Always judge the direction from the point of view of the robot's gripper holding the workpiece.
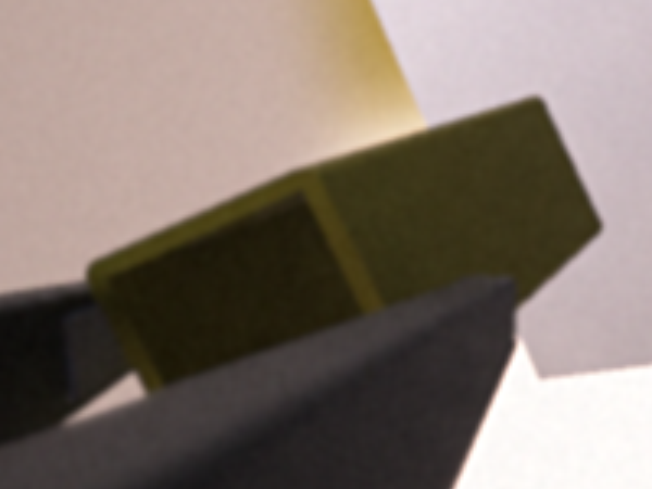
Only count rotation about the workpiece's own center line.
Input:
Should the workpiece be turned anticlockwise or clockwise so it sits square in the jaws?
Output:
Clockwise
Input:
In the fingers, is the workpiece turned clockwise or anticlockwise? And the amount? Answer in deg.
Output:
24° anticlockwise
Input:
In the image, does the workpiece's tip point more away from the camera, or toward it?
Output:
Away
